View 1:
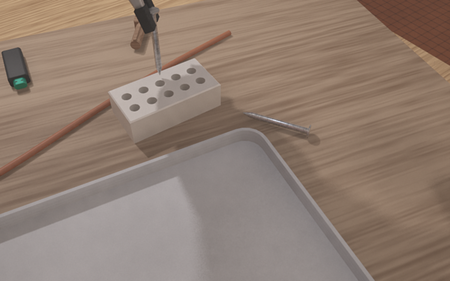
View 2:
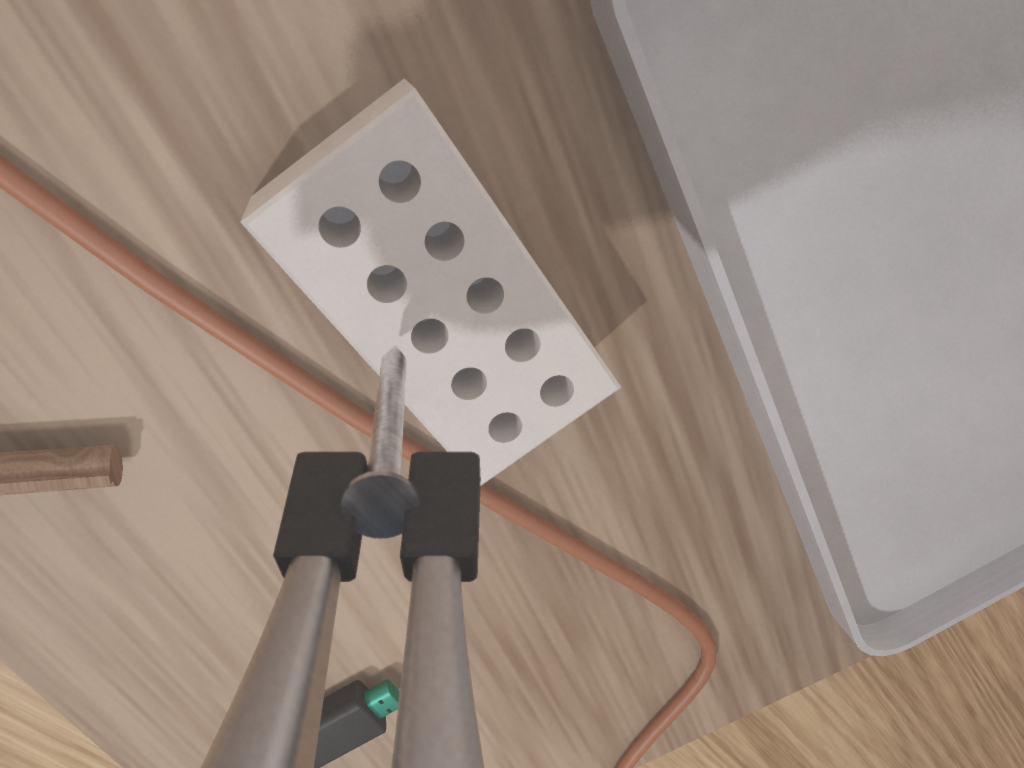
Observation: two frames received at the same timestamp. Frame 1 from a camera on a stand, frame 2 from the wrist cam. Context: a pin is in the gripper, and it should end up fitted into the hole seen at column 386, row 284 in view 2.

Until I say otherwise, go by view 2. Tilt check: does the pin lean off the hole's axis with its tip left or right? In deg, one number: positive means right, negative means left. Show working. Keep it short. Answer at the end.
Tip at [395, 346]
50 mm back along its center line: [382, 493]
If it were straight, that would be at [422, 484]
The difference has a component of 41.7 px left
At about 7.17 px/mm, that's 41.7 / 7.17 = 5.8 mm
Its tail end leans asin(5.8 / 50) = 7° that way, so its tip points right
=> 7
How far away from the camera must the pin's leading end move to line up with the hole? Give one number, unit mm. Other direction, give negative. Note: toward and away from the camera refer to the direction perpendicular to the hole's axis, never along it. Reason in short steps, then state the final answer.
View 2: tip at [395, 346], hole at [386, 284]
View 1: tip at [159, 74], hole at [175, 77]
Let g be the gap along the axis, d the offset away from view 2's camera, and s the offset to the right in view 2
s ≈ -0.8 mm
In view 2 it looks 12.4 mm out along the axis: 0.32 g + 0.95 d + 0.01 s = 12.4
In view 1 it looks 2.6 mm out along the axis: 0.77 g + 0.02 d - 0.64 s = 2.6
Solving: g = 2.4 mm, d = 12.3 mm
=> -12.3
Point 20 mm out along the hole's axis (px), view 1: [173, 56]
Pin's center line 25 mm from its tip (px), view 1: [156, 46]
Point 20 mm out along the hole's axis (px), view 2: [394, 321]
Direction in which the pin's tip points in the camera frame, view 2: [-0.10, -0.46, 0.88]
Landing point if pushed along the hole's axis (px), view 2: [394, 341]
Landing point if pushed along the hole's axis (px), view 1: [160, 77]
